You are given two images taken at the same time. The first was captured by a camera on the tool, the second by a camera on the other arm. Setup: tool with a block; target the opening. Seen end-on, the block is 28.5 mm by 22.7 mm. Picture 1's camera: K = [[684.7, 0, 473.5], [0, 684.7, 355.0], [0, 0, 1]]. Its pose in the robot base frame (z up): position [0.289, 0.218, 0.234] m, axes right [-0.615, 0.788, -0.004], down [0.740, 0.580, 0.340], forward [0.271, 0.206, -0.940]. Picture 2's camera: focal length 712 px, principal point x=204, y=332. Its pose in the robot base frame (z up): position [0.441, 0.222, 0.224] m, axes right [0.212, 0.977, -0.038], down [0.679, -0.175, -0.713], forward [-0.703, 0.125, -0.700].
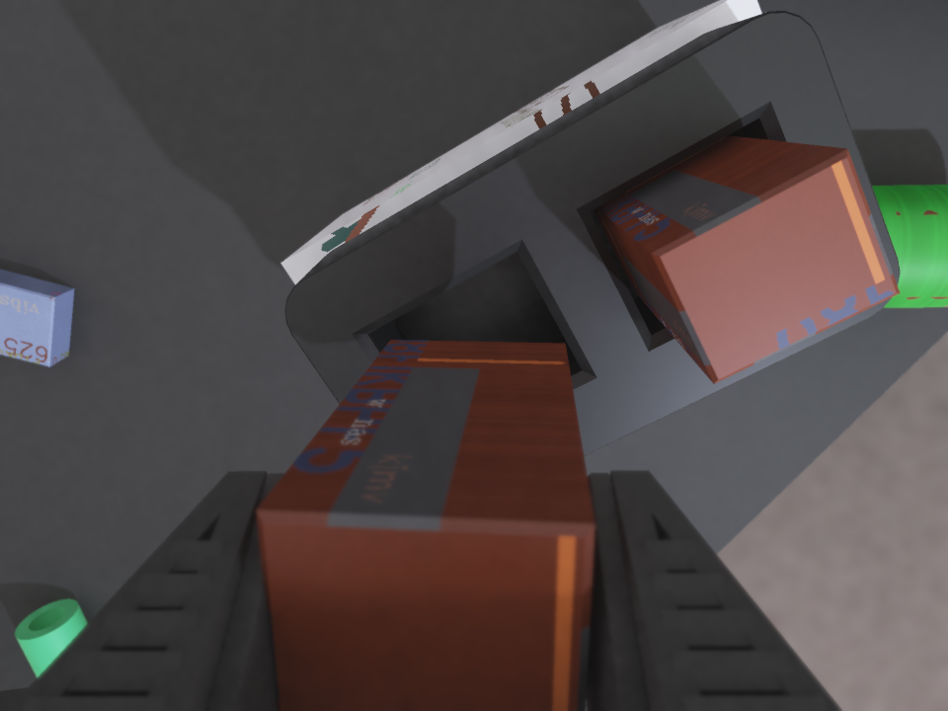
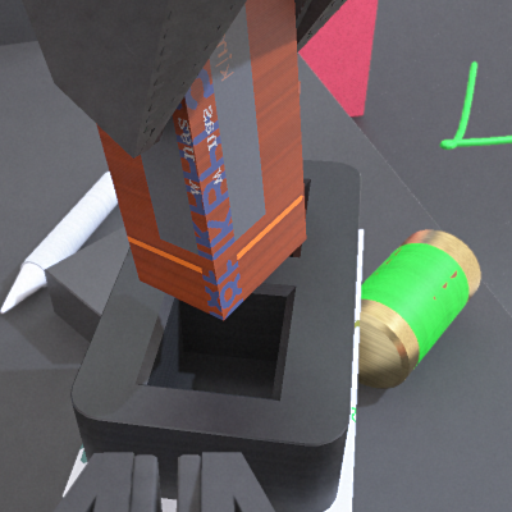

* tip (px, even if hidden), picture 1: x=477, y=405
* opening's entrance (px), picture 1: x=475, y=355
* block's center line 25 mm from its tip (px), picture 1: x=462, y=469
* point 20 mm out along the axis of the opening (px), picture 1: x=475, y=396
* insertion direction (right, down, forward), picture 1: [0.00, -0.34, 0.94]
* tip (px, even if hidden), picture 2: x=223, y=262
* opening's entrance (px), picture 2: x=220, y=332
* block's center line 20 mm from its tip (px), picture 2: x=211, y=183
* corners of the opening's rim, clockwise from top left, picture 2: x=177, y=280, x=287, y=290, x=271, y=392, x=145, y=378
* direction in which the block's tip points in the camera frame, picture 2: [0.14, 0.69, 0.71]
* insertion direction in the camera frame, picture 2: [0.04, 0.71, 0.70]
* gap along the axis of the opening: 21.1 mm
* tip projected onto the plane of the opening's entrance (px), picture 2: x=225, y=333
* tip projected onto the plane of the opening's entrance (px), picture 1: x=477, y=361
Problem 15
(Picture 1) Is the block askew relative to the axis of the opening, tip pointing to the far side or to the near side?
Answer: far side
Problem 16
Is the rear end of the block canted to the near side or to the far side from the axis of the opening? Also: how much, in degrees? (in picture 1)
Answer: 4° to the near side
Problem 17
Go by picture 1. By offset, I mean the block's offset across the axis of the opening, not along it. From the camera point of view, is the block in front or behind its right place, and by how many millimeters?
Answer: Behind, 1.2 mm
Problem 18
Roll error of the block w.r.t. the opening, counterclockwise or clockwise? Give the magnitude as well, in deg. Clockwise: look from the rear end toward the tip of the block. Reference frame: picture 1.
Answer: 29° clockwise
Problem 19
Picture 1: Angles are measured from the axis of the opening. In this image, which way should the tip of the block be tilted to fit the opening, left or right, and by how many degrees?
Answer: Left, 5 degrees
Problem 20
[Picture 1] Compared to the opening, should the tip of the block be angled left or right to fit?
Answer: Left.
